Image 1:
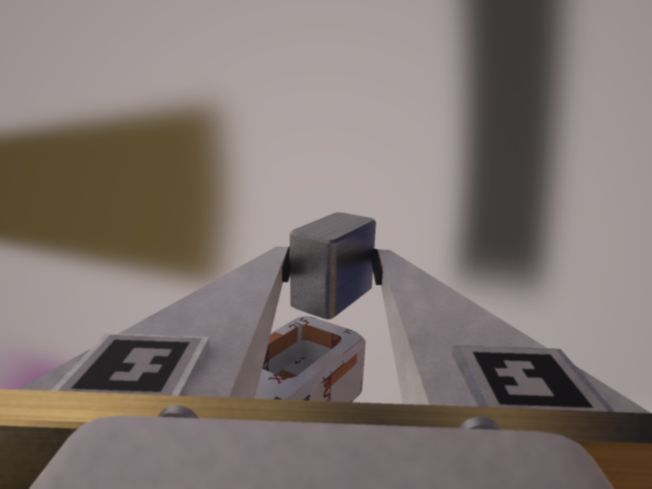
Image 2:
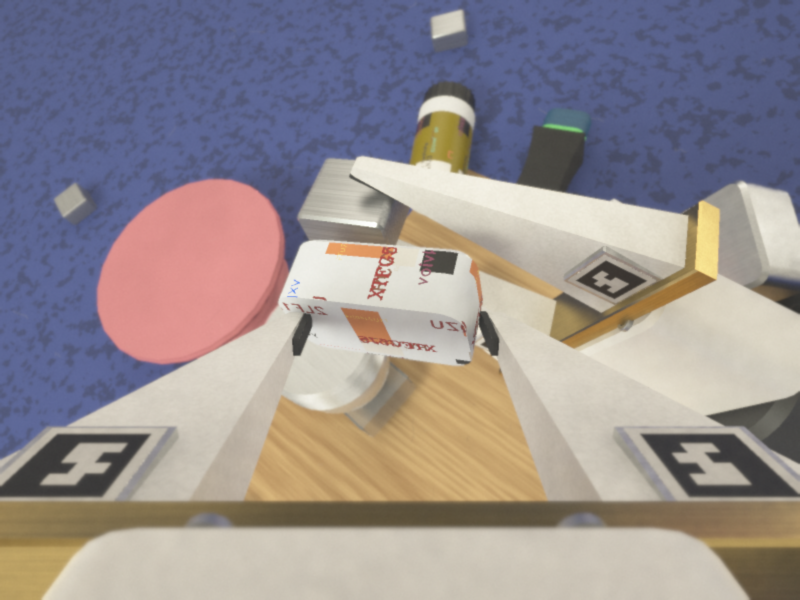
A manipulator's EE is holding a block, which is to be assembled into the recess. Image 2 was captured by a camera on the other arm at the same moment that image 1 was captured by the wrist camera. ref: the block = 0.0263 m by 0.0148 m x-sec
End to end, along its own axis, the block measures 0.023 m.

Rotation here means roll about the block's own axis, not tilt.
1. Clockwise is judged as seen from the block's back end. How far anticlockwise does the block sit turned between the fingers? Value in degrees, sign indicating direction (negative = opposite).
-31
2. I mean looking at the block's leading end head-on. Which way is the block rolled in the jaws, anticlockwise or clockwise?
anticlockwise
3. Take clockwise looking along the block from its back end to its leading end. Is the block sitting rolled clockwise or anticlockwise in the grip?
clockwise
